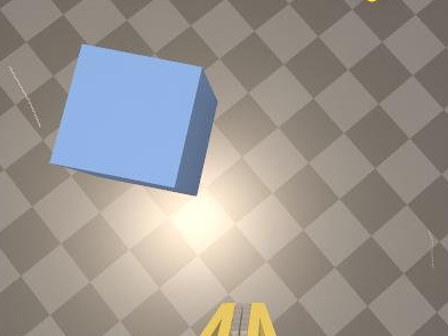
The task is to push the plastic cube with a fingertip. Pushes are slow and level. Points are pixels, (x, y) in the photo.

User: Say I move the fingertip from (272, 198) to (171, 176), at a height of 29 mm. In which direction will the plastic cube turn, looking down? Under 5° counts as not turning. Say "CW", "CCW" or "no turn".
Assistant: CW
